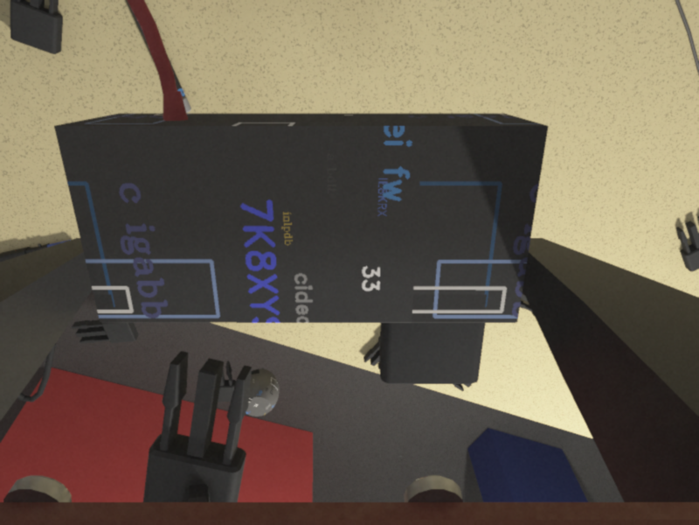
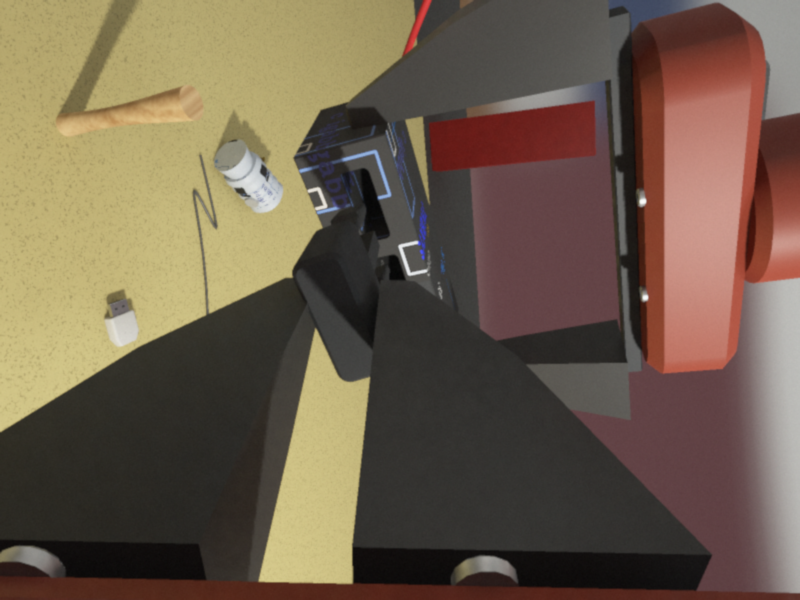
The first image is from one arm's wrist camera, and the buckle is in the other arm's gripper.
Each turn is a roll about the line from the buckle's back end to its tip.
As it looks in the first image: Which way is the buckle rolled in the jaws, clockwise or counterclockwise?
Clockwise
